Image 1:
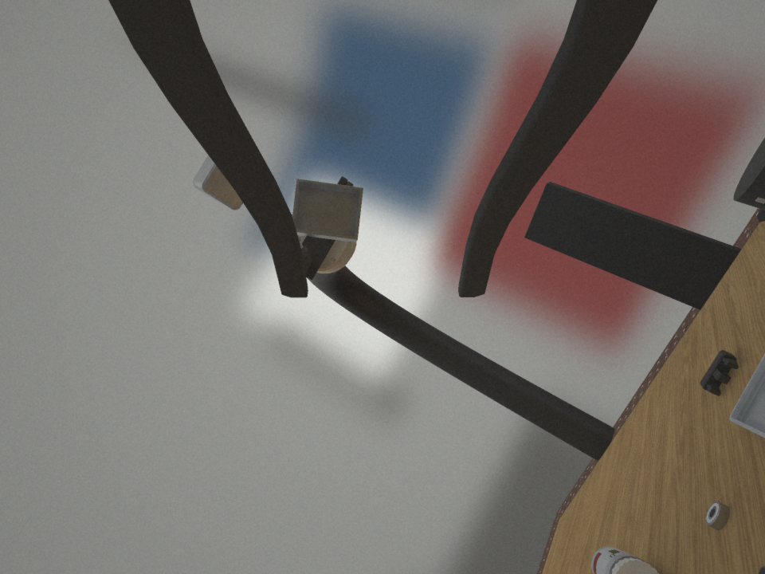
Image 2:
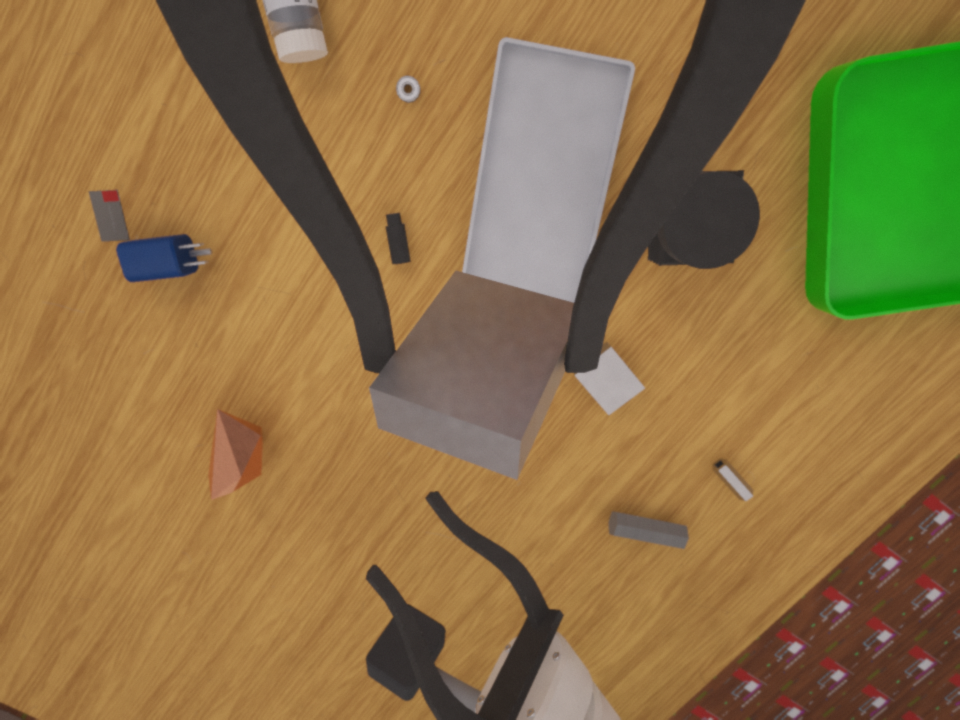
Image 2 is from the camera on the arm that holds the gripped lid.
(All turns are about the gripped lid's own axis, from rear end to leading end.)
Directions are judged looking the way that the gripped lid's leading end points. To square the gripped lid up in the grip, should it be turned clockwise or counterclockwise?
counterclockwise
